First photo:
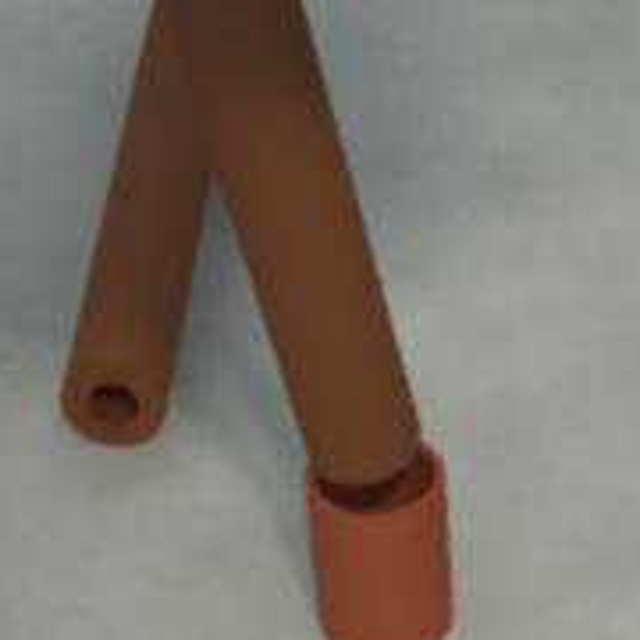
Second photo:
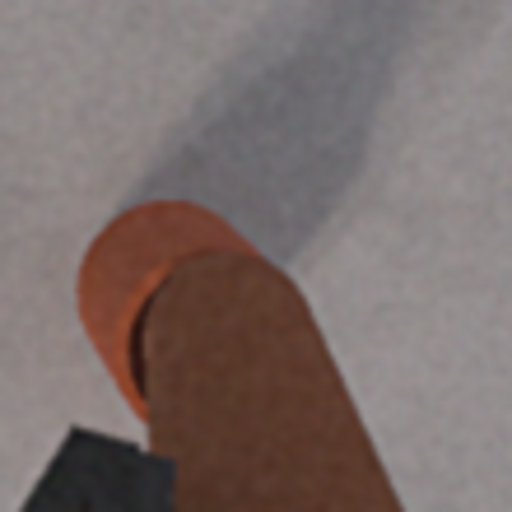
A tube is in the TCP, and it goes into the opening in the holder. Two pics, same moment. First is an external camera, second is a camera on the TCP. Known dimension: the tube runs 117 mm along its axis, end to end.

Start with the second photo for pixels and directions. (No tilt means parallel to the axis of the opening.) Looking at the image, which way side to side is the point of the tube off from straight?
Right
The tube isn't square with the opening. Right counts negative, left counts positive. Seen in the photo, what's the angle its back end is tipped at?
9°
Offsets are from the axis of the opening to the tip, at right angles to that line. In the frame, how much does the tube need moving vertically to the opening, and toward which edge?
2 mm, toward the bottom edge
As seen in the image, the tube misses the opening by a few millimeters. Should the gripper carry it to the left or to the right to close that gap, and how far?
To the left, 1 mm
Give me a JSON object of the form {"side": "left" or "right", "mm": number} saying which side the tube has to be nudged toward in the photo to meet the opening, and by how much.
{"side": "left", "mm": 1}
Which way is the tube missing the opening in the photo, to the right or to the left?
It's missing it to the right.
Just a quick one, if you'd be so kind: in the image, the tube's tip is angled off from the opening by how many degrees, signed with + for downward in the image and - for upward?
+4°
